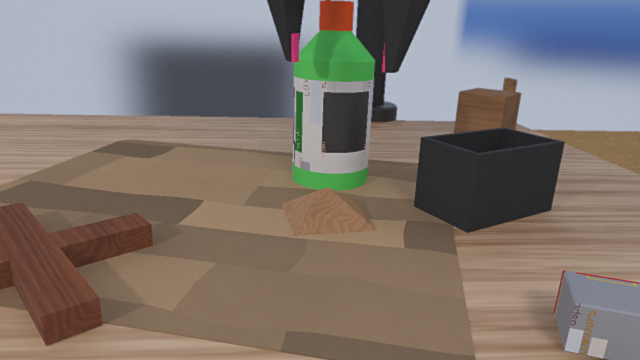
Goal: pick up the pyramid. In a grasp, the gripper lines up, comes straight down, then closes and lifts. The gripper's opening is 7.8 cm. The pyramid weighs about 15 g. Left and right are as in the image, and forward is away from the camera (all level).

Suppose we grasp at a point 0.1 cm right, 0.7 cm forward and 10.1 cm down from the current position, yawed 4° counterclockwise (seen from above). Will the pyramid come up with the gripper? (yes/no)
no
